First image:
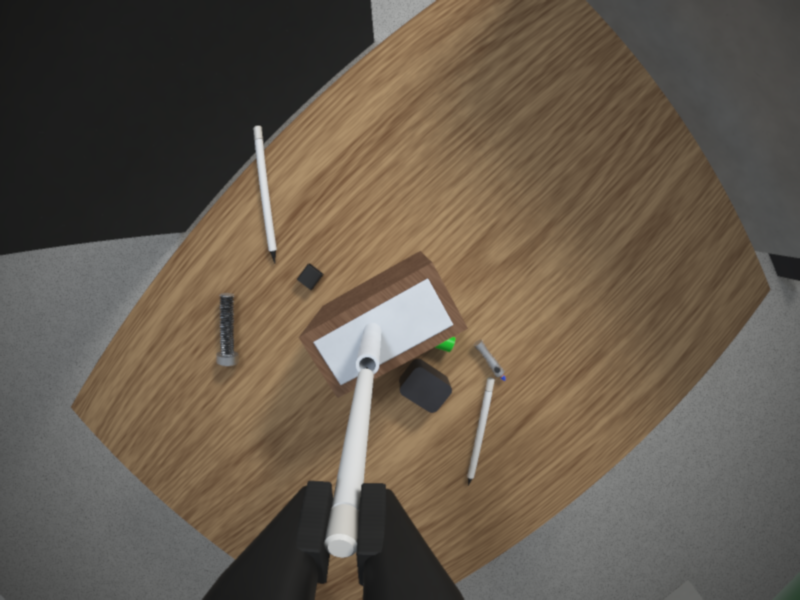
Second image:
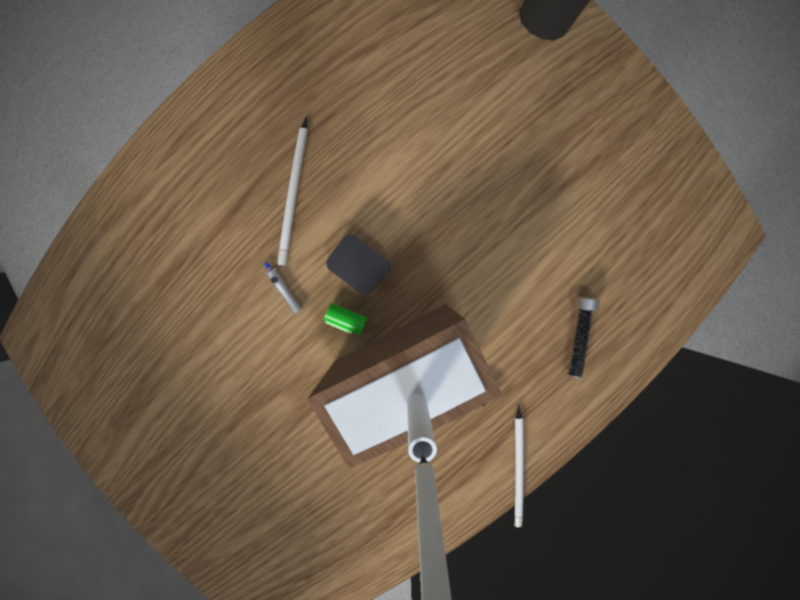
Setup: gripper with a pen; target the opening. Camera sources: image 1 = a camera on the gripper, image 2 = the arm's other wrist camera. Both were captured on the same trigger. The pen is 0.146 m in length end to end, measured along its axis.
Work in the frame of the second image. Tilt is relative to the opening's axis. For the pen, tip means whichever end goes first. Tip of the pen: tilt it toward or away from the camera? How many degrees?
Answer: Away, 2.3°
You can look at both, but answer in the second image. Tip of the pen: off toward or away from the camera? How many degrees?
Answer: Toward, 2.3°
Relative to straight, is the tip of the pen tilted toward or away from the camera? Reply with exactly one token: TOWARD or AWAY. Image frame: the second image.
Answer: TOWARD
